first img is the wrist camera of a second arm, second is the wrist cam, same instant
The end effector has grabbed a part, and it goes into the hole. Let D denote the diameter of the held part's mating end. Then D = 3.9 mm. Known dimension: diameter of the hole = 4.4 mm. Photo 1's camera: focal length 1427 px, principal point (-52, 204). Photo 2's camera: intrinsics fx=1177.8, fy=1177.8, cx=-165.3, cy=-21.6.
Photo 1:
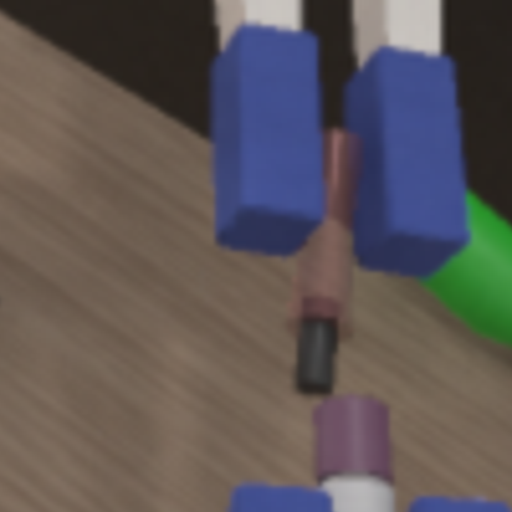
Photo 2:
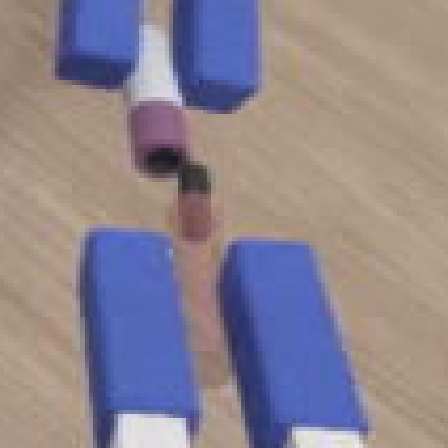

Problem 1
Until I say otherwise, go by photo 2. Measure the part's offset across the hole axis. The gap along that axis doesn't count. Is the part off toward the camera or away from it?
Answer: away
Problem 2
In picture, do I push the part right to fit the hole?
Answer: No
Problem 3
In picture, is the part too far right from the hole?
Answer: Yes
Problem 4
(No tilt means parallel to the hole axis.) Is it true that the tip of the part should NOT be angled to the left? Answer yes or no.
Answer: no
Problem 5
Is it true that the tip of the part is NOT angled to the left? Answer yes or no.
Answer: yes
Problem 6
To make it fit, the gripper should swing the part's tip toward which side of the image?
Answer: Left
